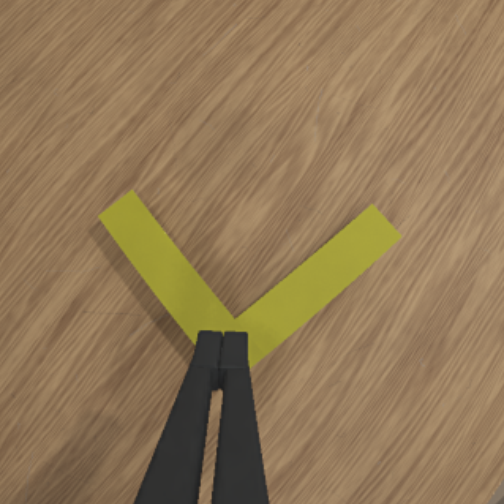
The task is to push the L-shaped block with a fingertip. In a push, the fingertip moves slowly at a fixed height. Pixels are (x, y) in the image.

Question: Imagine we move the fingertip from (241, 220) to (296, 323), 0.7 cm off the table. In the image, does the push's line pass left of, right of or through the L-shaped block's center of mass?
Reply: Right of it

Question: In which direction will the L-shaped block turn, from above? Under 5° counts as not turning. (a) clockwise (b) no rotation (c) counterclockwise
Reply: a
